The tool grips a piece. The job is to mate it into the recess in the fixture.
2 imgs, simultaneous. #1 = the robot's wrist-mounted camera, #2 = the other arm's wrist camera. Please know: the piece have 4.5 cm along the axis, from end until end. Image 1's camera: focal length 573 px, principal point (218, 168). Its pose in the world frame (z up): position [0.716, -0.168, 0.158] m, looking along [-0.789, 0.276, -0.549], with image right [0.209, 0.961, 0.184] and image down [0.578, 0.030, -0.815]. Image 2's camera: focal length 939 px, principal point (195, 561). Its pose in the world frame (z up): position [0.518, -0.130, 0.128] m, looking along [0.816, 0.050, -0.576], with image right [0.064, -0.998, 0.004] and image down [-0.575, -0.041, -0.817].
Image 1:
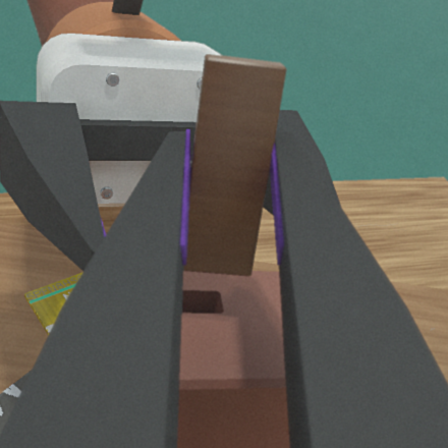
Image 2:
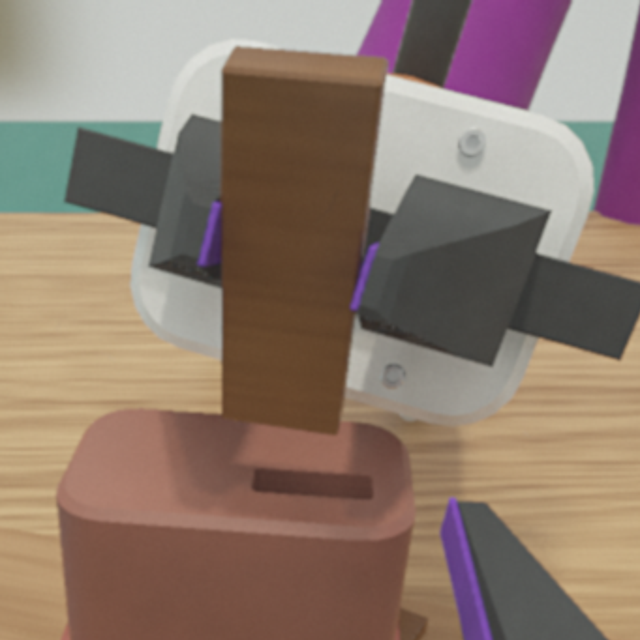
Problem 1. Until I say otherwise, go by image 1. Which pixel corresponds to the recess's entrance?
(186, 301)
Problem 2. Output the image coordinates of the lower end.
(214, 268)
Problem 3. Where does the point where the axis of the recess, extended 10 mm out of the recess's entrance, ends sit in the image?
(193, 269)
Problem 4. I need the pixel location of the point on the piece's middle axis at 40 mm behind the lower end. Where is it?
(241, 84)
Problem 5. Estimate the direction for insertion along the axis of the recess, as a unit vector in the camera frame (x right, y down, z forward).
[-0.18, 0.82, 0.55]
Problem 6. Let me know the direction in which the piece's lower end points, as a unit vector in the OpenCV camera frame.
[-0.13, 0.94, 0.32]
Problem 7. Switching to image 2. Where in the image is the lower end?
(282, 415)
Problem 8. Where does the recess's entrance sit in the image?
(312, 483)
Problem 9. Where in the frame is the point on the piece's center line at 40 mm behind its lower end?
(301, 111)
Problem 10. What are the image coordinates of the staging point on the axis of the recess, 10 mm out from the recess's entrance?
(318, 418)
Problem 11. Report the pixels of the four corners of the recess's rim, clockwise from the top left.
(254, 467), (372, 475), (373, 500), (250, 491)
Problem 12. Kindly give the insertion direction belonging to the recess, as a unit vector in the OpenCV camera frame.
[0.00, 0.82, 0.58]
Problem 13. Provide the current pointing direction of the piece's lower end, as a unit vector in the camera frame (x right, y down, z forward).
[0.02, 0.63, 0.77]
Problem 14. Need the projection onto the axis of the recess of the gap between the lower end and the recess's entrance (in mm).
10.3 mm
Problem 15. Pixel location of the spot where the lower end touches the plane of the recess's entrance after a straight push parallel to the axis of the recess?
(278, 482)
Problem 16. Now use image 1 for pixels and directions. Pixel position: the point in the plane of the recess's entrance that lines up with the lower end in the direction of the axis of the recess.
(206, 300)
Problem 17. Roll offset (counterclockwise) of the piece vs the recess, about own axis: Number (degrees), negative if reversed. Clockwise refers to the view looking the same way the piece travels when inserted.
-7.1
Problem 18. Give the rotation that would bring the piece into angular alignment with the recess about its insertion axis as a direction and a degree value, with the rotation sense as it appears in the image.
anticlockwise 7.1 deg
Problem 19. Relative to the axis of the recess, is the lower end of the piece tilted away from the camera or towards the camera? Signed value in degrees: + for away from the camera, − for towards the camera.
-14.8
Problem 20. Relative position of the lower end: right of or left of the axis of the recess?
right
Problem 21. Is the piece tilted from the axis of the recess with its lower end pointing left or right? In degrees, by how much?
right, 4.7°
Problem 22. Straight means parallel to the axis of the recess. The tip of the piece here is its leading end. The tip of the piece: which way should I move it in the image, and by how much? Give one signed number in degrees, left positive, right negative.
4.7°
